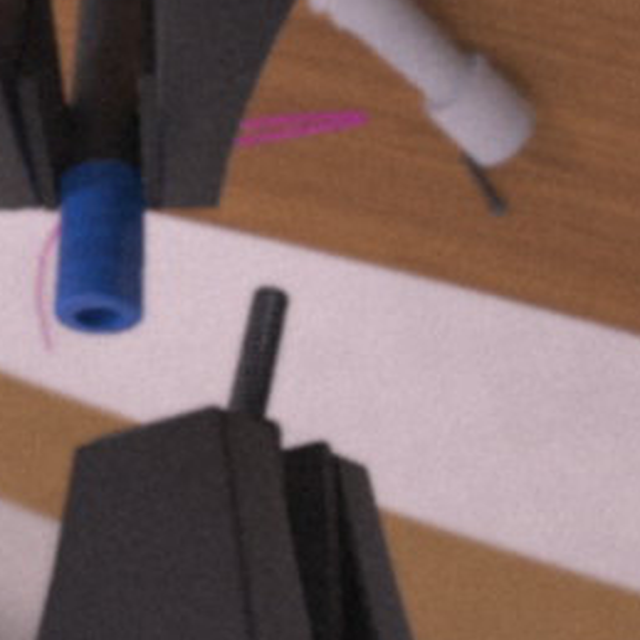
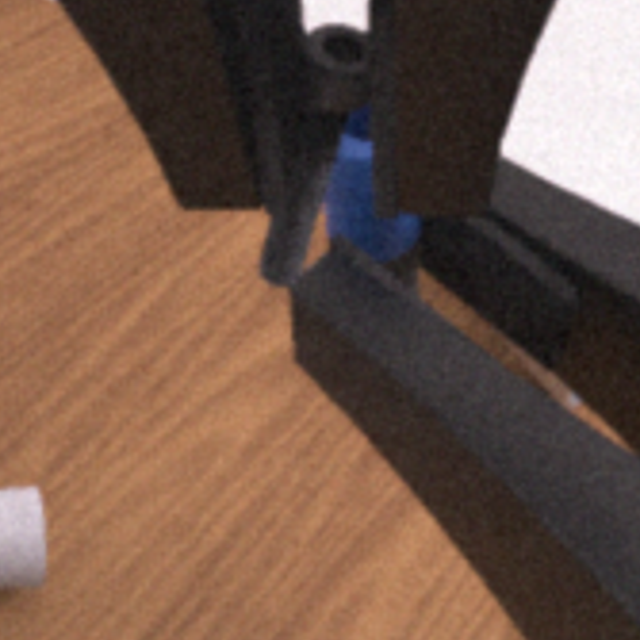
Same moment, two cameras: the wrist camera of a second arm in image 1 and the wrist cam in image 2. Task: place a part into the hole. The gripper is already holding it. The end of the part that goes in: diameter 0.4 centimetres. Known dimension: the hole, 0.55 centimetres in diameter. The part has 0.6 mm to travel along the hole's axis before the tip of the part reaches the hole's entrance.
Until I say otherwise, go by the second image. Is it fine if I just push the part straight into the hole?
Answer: No. Swing the part's rear end 15° left and 3° toward the camera, pivoting on its tip. Shift the part 0.95 cm right and 1.68 cm away from the camera. Then slide it straight in.
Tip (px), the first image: [271, 295]
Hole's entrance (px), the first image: [98, 318]
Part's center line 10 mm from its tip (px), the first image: [253, 379]
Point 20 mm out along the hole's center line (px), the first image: [93, 497]
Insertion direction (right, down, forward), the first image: [-0.01, -0.91, 0.41]
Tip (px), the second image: [279, 271]
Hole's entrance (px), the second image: [368, 119]
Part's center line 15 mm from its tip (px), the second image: [311, 158]
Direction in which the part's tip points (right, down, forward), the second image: [-0.30, 0.52, 0.80]
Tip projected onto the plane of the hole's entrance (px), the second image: [279, 275]
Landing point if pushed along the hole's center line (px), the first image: [271, 290]

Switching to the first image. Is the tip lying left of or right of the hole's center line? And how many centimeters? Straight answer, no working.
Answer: 1.82 cm right
